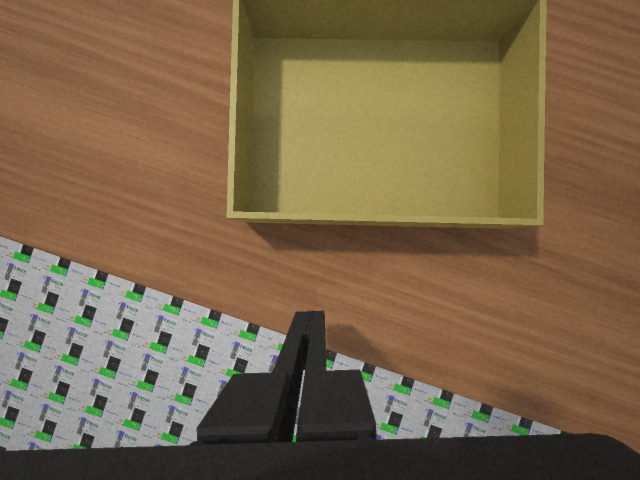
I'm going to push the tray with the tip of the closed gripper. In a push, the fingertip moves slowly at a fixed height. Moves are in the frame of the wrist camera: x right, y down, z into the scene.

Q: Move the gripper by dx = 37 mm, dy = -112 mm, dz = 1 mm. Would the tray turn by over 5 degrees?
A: No
